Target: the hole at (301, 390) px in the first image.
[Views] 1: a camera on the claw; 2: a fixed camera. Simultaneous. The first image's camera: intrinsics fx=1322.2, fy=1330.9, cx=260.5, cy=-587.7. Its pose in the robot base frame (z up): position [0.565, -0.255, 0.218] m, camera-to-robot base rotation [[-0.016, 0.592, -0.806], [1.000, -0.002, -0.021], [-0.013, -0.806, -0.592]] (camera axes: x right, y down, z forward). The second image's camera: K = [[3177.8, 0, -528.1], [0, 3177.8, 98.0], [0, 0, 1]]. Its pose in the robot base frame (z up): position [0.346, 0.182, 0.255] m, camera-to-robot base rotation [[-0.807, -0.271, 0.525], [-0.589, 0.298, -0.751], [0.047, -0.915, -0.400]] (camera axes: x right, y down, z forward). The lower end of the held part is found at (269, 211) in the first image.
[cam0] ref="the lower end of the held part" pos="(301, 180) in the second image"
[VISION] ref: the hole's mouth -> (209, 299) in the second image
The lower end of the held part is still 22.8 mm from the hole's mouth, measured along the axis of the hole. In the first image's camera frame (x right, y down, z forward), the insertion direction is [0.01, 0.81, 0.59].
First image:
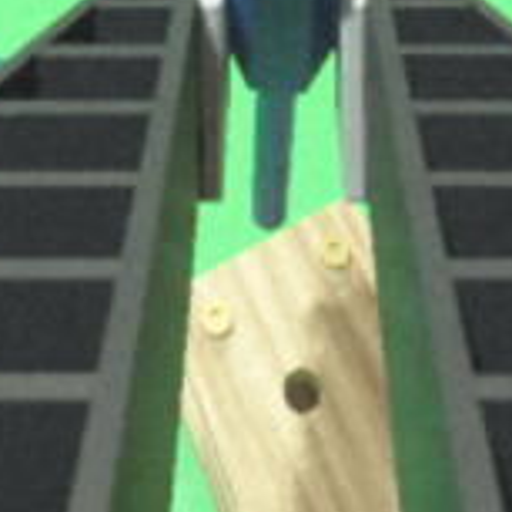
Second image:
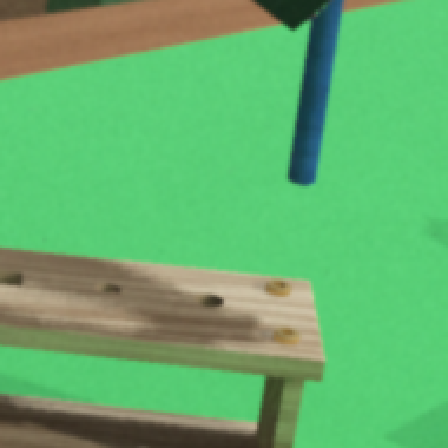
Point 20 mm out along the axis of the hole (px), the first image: (302, 323)
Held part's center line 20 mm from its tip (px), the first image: (274, 126)
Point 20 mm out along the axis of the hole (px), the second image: (227, 185)
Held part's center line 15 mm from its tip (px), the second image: (314, 92)
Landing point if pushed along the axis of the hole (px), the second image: (279, 311)
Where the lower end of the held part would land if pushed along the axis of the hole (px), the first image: (270, 293)

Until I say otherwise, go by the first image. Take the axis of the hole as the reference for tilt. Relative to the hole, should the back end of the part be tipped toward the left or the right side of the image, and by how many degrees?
Toward the left side, 2.2 degrees

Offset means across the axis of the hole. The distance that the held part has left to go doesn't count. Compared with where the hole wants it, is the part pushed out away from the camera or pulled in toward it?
Pushed out
